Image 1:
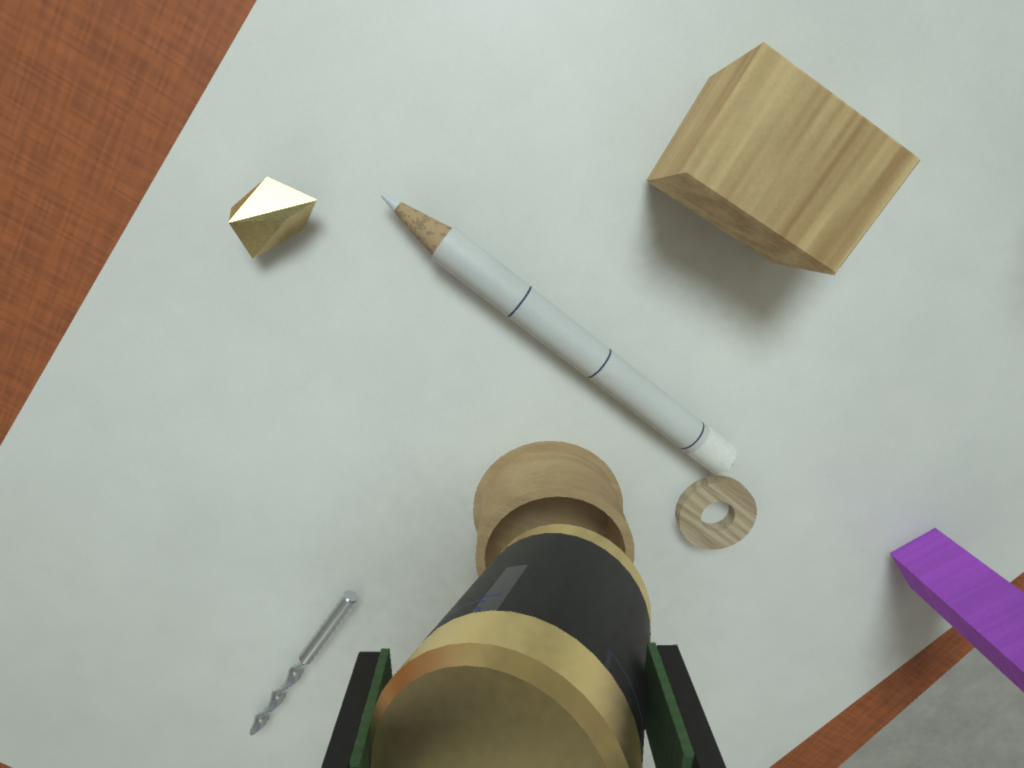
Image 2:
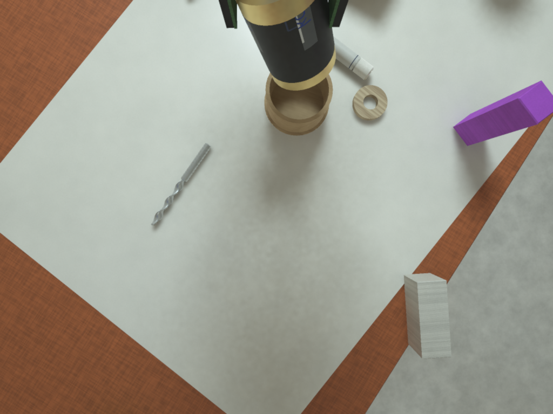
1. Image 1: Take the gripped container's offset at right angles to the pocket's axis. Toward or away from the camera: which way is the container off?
Toward the camera
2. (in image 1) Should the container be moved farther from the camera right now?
Yes
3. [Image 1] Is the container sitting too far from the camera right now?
No
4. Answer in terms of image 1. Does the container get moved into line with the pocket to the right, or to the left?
left
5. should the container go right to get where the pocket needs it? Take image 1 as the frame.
no
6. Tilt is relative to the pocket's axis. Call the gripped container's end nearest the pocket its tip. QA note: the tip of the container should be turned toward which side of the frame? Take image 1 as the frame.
Left
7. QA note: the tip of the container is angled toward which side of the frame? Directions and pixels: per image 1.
Right
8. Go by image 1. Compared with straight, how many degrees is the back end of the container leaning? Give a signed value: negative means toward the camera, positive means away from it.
-19°
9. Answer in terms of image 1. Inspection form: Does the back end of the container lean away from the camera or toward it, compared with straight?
The back end leans 19° toward the camera.
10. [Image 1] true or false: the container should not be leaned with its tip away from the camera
true
